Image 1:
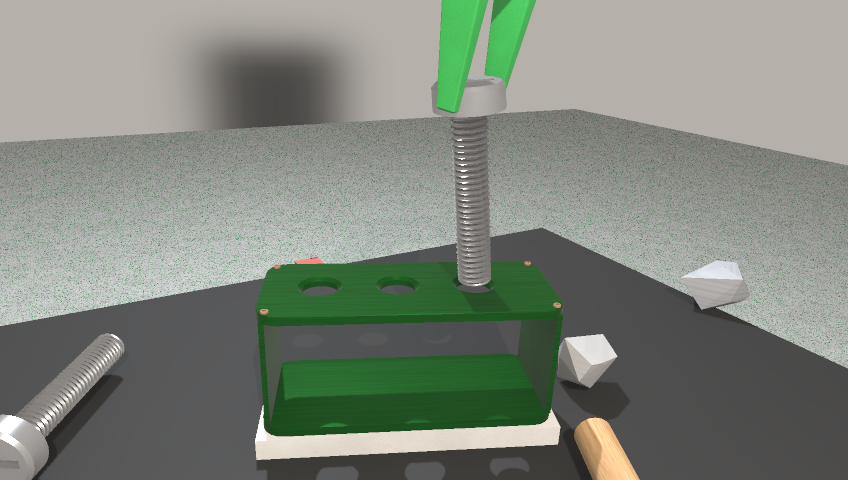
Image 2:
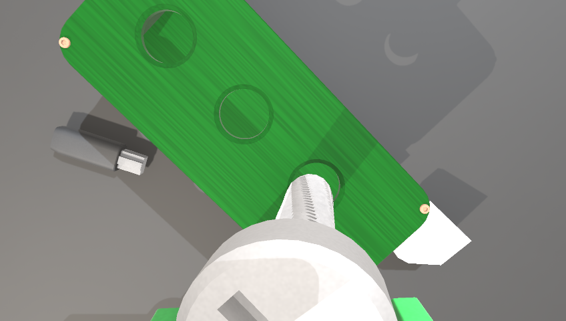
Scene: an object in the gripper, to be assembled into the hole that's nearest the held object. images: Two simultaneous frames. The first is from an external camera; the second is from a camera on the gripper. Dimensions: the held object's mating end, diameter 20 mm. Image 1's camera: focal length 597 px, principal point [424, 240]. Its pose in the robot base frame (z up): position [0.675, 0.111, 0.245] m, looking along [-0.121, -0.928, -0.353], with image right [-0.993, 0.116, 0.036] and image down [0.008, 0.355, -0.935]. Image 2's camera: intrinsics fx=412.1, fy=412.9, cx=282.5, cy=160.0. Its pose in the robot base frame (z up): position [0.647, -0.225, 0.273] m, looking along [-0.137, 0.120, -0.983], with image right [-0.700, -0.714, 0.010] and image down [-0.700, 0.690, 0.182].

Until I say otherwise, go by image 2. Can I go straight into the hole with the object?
No. Tilt the object's back end 5.3° right and 4.1° to the far side, pivoting on its tip. Move the object 3.8 mm right and 1.5 mm to the near side. Then push it straight in.
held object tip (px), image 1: [474, 279]
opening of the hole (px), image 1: [473, 283]
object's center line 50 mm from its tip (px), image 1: [472, 198]
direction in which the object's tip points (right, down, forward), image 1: [0.06, 0.91, 0.41]
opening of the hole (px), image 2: [316, 187]
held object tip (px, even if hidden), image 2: [309, 196]
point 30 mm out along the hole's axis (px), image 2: [323, 207]
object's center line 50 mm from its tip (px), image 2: [303, 232]
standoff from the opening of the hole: 4.7 mm
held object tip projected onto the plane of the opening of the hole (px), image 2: [308, 193]
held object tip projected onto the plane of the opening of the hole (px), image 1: [474, 286]
